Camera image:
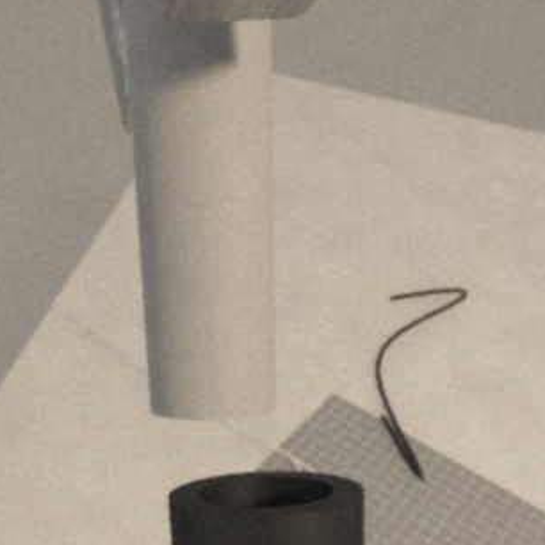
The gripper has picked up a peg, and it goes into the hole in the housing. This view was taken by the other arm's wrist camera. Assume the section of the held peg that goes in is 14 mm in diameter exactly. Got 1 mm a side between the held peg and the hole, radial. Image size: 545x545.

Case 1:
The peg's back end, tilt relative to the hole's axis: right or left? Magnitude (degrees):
1° right
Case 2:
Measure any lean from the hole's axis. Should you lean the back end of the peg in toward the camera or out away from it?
away
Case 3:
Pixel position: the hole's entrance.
(266,490)
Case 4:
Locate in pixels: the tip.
(213,408)
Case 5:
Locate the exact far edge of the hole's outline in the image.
(263,476)
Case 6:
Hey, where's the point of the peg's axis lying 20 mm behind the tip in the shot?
(206,217)
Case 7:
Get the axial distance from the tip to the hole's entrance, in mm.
10.1
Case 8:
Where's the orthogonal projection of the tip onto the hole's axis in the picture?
(263,405)
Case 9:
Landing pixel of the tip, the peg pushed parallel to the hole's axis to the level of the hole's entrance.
(218,495)
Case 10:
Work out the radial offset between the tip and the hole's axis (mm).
5.7
